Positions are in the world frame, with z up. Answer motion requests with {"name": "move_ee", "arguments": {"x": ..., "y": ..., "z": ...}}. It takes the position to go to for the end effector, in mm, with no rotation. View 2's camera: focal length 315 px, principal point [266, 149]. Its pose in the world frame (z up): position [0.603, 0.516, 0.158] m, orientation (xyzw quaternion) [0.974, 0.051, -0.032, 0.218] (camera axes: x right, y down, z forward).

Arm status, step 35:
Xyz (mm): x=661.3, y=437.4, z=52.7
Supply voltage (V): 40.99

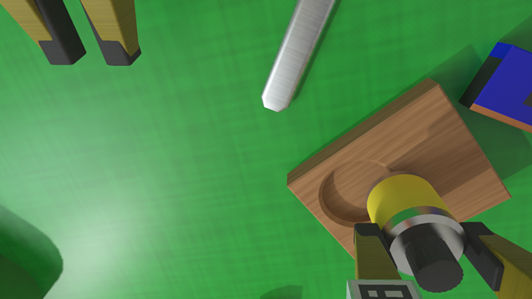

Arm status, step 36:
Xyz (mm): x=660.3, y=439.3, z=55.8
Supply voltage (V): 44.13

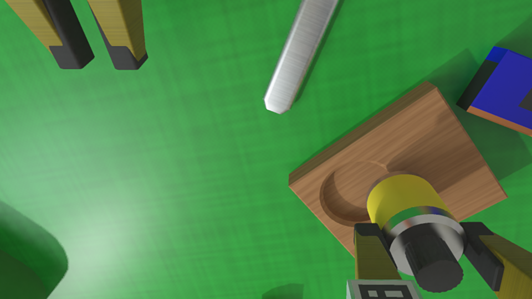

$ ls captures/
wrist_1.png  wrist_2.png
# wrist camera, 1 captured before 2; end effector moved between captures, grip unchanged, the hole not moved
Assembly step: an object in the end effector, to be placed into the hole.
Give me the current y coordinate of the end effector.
439.3 mm
